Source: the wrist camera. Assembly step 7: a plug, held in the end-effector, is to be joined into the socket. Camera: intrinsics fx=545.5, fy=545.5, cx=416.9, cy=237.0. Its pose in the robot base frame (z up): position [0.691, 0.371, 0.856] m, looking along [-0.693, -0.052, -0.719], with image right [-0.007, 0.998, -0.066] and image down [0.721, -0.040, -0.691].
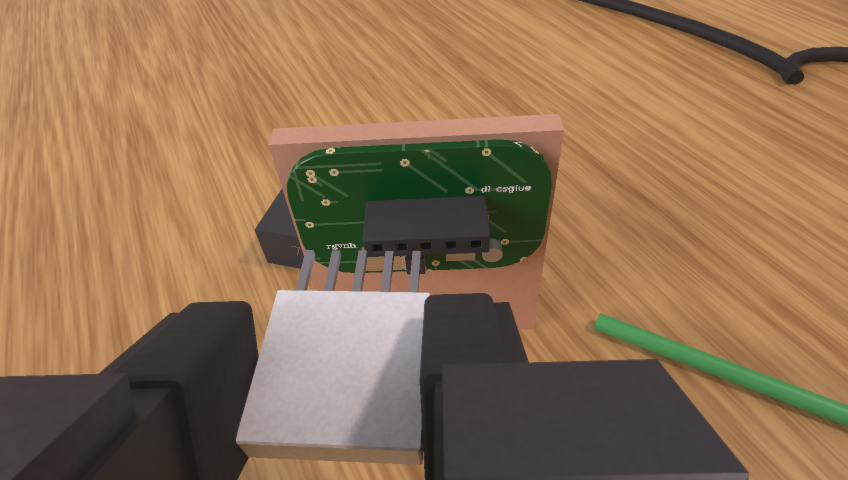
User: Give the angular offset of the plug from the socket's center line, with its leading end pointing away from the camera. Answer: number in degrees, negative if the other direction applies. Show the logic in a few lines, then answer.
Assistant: If it were straight, the plug would be seen about 48° from end-on
It's seen about 52° from end-on
Its rear end leans 52 - 48 = 4° further from the camera, so its leading end points nearer to the camera
Final answer: -4
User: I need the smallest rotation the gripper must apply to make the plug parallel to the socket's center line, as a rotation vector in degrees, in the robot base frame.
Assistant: [0, -3, 3]
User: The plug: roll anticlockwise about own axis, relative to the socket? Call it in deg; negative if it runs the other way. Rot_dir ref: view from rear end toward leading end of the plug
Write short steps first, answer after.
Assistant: Across its leading end, its midline runs from (306,252) to (420,253)
Matched to the socket, that would run from (306,252) to (420,253)
So it's rolled about 0°
Final answer: 0
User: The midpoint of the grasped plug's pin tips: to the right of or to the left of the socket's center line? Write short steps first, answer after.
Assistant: Leading end at (363,253), socket at (426,247)
Gap along the axis ≈ 7.2 mm
Pushed straight in, it lands at (366,226)
Its miss has a component of 61.3 px to the left
Scale that way ≈ 4.96 px/mm
Offset = 61.3 / 4.96 = 12.4 mm
Final answer: left
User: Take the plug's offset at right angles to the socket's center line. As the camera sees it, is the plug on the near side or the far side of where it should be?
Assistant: the near side
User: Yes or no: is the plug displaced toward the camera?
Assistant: Yes
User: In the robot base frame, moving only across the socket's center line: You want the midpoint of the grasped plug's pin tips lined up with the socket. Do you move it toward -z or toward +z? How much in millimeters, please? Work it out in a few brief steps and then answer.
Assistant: Move to the right ≈ 12.4 mm, along [0.00, 0.99, -0.12]
Move further from the camera ≈ 5.2 mm, along [0.00, -0.12, -0.99]
z: 12.4 × -0.12 + 5.2 × -0.99 = -6.6 mm
Final answer: -z, 6.6 mm
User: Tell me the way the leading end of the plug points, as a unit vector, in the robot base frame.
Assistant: [-1.00, 0.06, 0.05]
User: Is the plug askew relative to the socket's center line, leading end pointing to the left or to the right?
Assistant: right
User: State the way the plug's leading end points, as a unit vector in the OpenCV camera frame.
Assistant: [0.06, -0.75, 0.65]
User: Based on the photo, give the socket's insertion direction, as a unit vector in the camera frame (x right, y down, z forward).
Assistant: [0.01, -0.72, 0.69]
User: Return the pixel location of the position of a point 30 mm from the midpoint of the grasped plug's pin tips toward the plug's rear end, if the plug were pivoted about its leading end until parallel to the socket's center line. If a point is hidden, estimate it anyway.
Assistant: (348,400)
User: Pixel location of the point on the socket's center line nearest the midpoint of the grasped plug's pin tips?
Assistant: (426,273)
